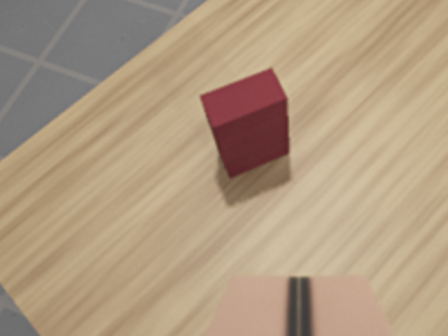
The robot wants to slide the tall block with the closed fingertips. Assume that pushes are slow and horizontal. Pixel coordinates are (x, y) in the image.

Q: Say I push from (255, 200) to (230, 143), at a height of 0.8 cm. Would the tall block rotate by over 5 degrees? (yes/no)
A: yes

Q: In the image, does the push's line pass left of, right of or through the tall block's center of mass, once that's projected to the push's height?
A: Left of it

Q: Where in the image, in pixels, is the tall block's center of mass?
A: (249, 127)

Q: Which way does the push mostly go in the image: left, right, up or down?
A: up
